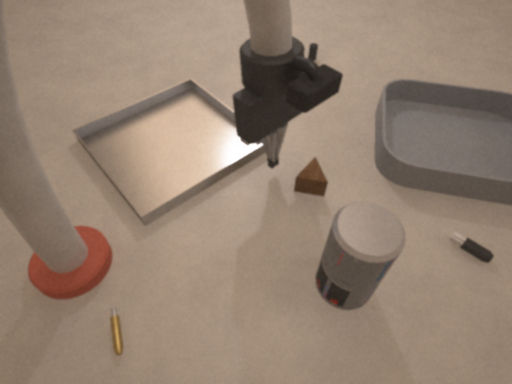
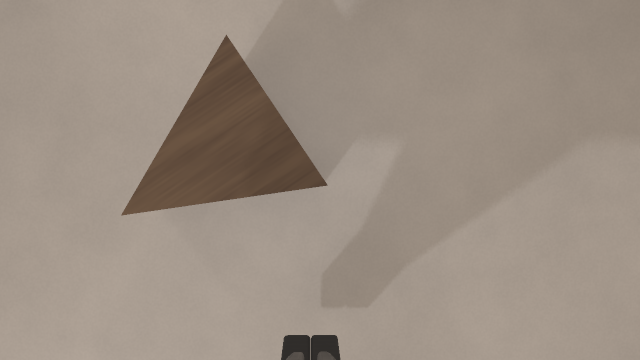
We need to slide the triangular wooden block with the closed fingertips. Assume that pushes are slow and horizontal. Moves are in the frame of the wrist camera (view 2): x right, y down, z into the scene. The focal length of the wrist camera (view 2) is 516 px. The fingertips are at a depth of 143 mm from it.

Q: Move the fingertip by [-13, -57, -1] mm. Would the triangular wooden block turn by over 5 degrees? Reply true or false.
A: true
